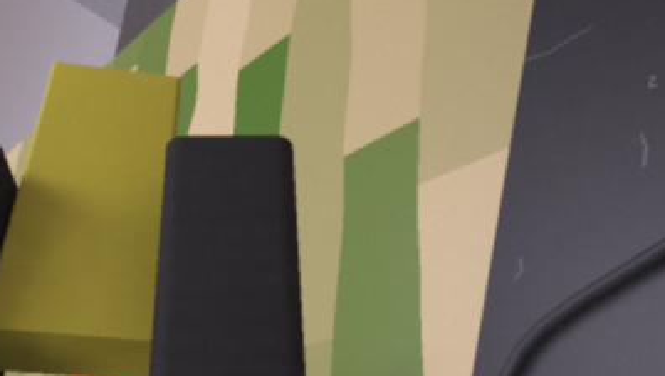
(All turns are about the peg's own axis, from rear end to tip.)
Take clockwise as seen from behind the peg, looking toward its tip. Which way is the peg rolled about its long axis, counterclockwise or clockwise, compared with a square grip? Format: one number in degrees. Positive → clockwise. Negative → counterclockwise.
9
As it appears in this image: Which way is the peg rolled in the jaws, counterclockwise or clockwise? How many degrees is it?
9° clockwise
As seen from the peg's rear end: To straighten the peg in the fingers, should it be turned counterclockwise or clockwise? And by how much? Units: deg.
9° counterclockwise
